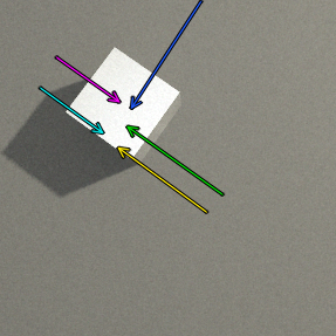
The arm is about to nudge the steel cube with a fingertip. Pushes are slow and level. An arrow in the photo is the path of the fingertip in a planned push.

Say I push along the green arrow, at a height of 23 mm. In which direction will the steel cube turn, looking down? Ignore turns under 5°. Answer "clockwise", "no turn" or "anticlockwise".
clockwise
